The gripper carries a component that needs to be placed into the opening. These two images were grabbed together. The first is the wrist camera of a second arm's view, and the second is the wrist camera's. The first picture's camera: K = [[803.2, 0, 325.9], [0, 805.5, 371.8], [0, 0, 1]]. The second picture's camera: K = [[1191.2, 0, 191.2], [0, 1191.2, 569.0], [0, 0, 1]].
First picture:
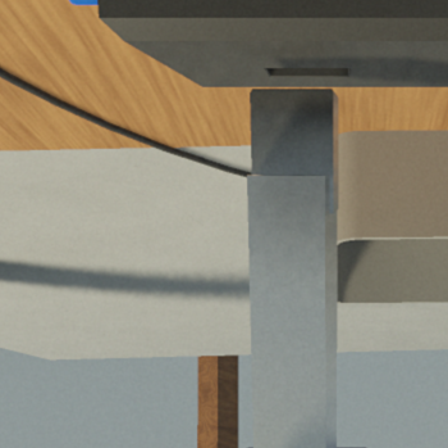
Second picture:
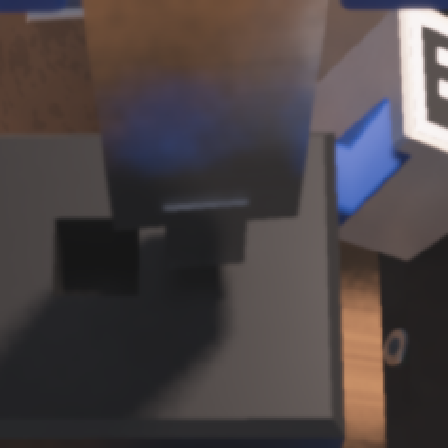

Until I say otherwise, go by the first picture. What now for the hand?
Twist the component 4.2 degrees clockwise, as seen from its tail end. Shift the component 1.1 mm right and 9.3 mm to the far side. Then push it straight in.
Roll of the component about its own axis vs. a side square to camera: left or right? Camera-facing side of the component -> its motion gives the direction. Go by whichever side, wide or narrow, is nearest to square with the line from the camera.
Left
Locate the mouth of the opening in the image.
[308, 72]
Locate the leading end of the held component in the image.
[296, 91]
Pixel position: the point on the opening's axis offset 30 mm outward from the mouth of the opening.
[310, 390]
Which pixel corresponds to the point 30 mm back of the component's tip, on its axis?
[299, 445]
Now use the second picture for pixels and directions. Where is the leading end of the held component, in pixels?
[203, 233]
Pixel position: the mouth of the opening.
[95, 256]
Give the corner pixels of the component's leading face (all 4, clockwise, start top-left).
[162, 202], [237, 197], [244, 264], [167, 270]
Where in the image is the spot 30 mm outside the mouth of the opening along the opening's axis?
[53, 15]
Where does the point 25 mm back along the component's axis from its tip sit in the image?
[202, 32]
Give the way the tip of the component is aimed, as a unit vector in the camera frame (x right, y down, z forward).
[0.01, 0.25, 0.97]
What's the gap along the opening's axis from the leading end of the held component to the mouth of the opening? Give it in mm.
2.3 mm
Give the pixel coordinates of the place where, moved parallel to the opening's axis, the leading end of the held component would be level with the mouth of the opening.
[203, 247]
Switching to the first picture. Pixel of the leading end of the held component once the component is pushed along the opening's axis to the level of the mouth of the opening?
[295, 60]
